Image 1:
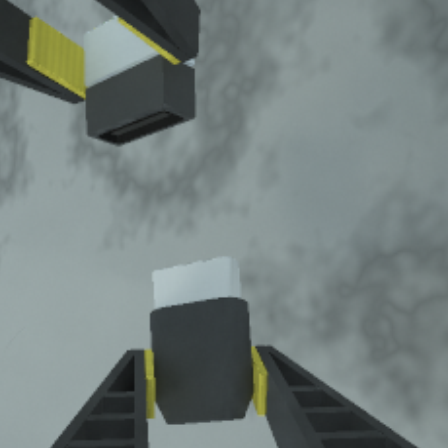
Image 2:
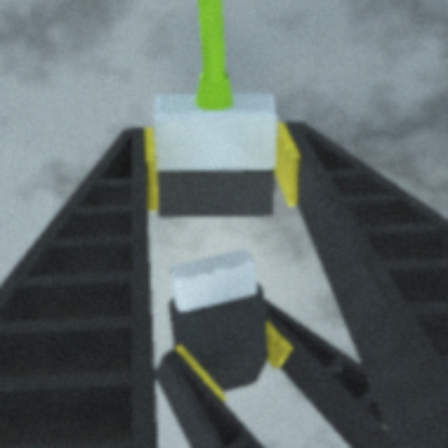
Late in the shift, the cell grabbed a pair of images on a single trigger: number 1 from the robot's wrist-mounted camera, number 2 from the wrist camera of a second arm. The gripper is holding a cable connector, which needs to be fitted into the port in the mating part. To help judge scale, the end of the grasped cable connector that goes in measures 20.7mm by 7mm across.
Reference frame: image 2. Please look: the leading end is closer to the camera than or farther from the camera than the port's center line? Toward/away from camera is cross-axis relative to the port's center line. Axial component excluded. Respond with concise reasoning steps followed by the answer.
Image 2: leading end at x=211, y=263, port at x=214, y=204
Image 1: leading end at x=195, y=266, port at x=139, y=128
Let g be the gap along the axis, d the offset away from image 2's camera, and s the offset to the right in image 2
s ≈ -0.6 mm
In image 2 it looks 14.6 mm out along the axis: 0.84 g - 0.54 d = 14.6
In image 1 it looks 31.4 mm out along the axis: 0.94 g + 0.24 d - 0.25 s = 31.4
Solving: g = 28.7 mm, d = 17.7 mm
=> Farther
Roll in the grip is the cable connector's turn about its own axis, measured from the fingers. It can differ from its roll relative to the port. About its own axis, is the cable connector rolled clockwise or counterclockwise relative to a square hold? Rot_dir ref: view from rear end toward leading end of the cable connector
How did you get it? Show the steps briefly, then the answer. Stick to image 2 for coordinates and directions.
Across its leading end, its midline runs from x=171, y=272 to x=251, y=254
Square in the fingers, that would run from x=182, y=282 to x=240, y=245
So it's rolled about 29° counterclockwise
=> Counterclockwise
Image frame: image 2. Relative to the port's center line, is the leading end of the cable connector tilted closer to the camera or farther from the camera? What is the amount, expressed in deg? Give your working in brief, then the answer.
Leading end at x=211, y=263
30 mm back along its center line: x=222, y=358
If it were straight, that would be at x=212, y=354
The difference has a component of 4.7 px closer to the camera
At about 2.62 px/mm, that's 4.7 / 2.62 = 1.8 mm
Its rear end leans asin(1.8 / 30) = 3° that way, so its leading end points farther from the camera
=> 3° farther
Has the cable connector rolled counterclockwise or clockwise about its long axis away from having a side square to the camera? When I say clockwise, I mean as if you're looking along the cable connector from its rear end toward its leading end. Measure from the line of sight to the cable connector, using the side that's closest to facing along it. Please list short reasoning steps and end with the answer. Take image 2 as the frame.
Across its leading end, its midline runs from x=171, y=272 to x=251, y=254
Square to the camera, that would run from x=170, y=267 to x=253, y=258
So it's rolled about 13° clockwise
=> Clockwise
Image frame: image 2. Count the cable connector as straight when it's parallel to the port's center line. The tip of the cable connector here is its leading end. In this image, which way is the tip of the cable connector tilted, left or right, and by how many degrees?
Left, 5 degrees
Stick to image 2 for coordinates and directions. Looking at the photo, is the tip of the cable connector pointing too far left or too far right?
It's pointing too far left.
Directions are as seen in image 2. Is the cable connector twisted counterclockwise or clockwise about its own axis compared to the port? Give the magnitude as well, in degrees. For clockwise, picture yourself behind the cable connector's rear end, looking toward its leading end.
15° clockwise
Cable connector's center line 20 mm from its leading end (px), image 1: x=200, y=348
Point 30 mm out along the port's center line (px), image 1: x=143, y=263
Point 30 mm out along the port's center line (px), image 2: x=214, y=314
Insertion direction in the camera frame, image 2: [-0.02, -0.87, -0.50]
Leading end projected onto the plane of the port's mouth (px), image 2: x=211, y=163
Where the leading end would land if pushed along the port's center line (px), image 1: x=191, y=147
